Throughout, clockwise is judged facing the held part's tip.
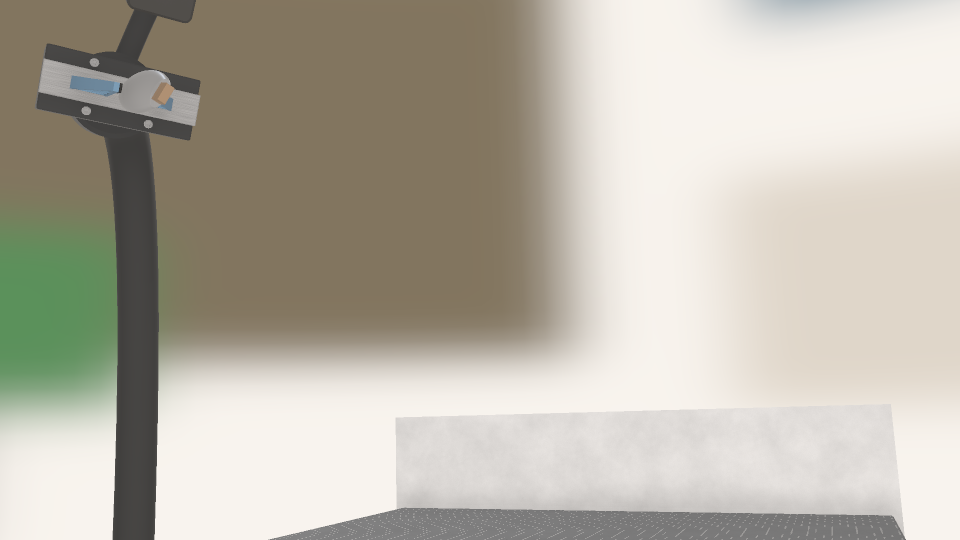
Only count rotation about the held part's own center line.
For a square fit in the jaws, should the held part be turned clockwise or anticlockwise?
Anticlockwise

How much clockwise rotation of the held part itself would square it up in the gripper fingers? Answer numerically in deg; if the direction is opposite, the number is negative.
-20.9
